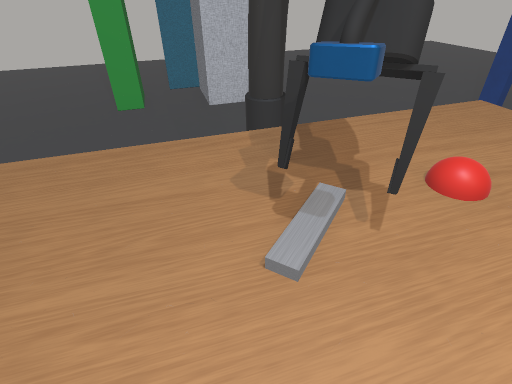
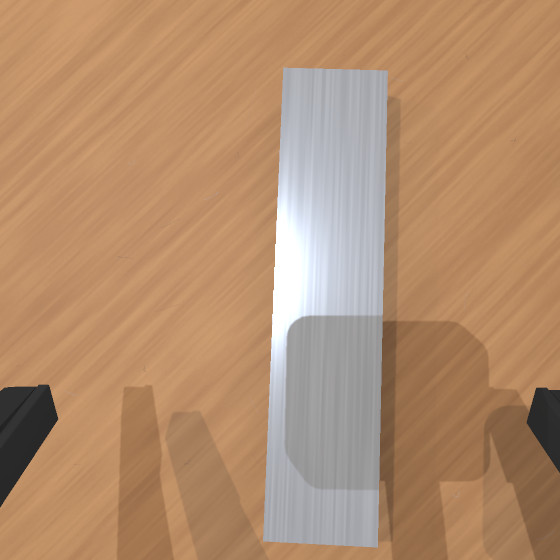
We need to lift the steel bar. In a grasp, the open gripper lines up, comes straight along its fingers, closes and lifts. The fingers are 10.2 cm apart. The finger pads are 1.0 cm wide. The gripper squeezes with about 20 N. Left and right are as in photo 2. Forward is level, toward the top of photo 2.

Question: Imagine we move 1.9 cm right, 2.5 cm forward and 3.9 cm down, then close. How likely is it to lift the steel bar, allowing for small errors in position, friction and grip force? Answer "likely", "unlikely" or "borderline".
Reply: likely

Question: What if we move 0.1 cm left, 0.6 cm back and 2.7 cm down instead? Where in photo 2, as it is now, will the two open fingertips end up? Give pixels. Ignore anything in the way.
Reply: (101, 406) and (475, 409)

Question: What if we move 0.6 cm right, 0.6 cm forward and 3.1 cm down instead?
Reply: (131, 360) and (493, 362)

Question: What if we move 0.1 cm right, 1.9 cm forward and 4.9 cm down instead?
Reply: (136, 315) and (450, 316)
